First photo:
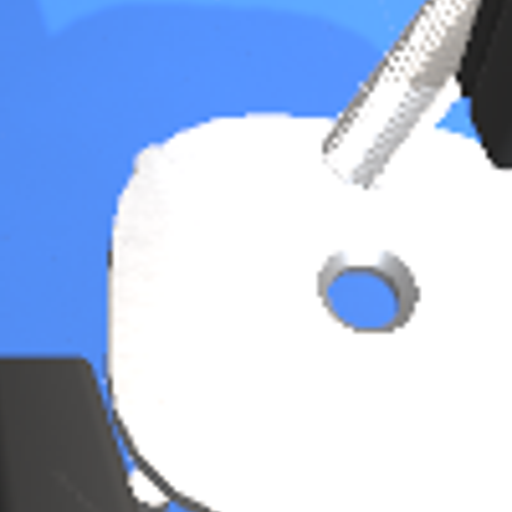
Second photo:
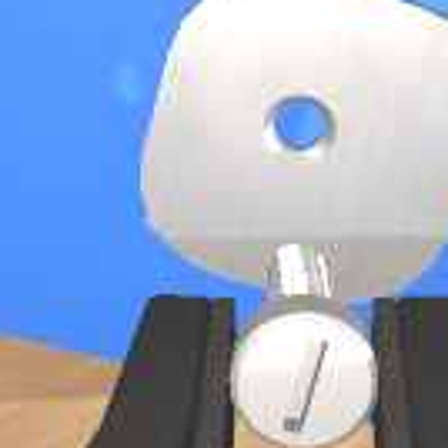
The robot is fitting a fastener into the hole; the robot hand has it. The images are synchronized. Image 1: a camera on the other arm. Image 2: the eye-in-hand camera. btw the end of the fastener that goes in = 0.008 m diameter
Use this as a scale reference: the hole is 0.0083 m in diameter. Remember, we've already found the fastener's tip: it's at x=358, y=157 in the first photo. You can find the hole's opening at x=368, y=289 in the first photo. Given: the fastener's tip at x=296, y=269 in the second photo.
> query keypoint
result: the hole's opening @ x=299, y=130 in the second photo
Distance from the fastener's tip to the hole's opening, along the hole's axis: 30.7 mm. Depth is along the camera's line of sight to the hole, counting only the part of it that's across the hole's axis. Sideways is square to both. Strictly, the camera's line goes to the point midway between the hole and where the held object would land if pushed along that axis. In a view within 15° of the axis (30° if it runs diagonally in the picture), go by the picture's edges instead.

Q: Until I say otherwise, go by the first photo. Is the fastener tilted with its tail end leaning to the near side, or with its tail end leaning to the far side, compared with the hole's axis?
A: Far side

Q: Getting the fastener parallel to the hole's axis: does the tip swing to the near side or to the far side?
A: Far side

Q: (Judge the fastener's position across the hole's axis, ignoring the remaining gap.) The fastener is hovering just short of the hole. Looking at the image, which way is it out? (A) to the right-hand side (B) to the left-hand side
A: B

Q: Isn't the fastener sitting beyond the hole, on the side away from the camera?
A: No

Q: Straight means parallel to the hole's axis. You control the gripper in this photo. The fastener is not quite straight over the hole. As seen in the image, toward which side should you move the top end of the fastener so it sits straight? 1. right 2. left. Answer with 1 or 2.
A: 2

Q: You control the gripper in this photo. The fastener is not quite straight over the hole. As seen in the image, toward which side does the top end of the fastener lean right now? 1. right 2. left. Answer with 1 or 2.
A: 1
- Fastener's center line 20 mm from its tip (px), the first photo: x=449, y=39
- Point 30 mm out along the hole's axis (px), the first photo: x=436, y=150
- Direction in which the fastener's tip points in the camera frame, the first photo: [-0.21, 0.47, 0.86]
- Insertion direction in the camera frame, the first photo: [-0.01, 0.46, 0.89]
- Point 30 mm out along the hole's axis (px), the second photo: x=300, y=212
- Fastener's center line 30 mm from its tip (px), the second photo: x=302, y=350
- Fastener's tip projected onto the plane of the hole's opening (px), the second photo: x=295, y=178
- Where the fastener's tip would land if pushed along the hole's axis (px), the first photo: x=297, y=299

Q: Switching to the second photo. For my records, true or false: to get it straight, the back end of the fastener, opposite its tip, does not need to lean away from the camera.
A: False

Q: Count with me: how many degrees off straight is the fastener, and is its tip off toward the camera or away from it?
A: 11.5 degrees, away from the camera.

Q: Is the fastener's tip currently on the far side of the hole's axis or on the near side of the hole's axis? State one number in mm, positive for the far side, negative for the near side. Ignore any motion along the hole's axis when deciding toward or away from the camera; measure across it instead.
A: 8.2
